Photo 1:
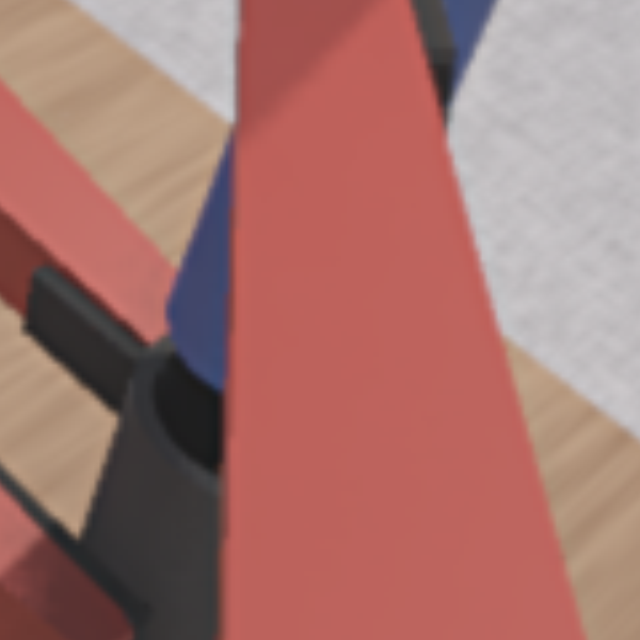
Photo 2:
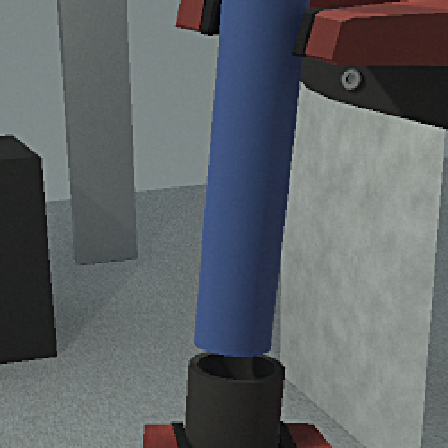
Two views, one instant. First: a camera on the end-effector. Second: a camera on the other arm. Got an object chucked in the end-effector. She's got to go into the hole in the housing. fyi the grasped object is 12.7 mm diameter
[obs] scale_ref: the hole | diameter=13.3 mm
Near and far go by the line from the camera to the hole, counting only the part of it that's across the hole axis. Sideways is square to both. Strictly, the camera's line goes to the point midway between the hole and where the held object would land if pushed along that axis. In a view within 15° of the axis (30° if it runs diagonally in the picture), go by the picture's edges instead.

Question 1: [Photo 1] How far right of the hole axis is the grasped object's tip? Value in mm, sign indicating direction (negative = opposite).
-1.4
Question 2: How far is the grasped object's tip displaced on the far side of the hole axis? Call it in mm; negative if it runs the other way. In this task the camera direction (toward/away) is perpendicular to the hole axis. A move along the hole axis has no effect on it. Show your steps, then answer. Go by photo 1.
Photo 1: tip at (252,330), hole at (244,411)
Photo 2: tip at (231,345), hole at (236,365)
Let g be the gap along the axis, d the offset away from photo 1's camera, and s the offset to the right in photo 1
s ≈ -1.4 mm
In photo 1 it looks 5.3 mm out along the axis: 0.71 g + 0.7 d = 5.3
In photo 2 it looks 3.4 mm out along the axis: 0.94 g - 0.24 d + 0.25 s = 3.4
Solving: g = 4.7 mm, d = 2.8 mm
So: 2.8
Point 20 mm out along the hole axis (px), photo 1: (320,205)
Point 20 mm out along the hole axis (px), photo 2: (245,252)
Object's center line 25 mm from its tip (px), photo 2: (246,194)
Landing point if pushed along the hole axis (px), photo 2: (229,371)
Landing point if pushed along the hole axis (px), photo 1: (235,376)
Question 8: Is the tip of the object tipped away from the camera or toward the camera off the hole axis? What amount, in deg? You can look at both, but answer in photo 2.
3° toward
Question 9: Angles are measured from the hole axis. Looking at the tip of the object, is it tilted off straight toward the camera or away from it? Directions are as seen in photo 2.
Toward
